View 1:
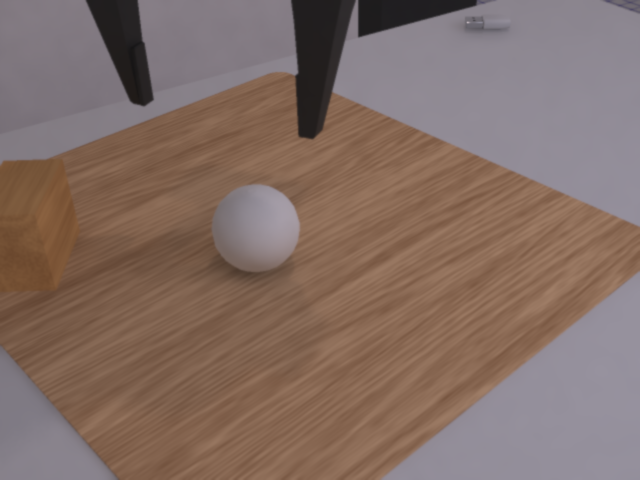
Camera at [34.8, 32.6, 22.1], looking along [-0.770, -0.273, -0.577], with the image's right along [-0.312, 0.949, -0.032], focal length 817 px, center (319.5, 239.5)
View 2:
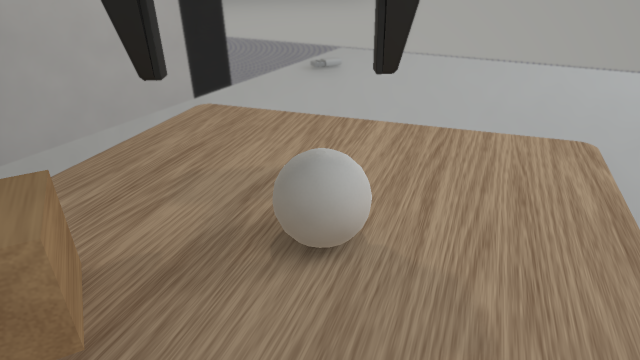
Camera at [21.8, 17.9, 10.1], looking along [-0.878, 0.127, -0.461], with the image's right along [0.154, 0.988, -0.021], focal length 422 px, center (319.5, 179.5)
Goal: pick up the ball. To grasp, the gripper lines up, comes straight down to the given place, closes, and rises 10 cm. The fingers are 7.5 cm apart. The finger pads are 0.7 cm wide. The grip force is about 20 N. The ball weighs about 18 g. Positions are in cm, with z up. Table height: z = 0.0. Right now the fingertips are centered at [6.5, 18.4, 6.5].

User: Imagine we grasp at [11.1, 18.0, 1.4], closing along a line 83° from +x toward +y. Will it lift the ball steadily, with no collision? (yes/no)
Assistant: no
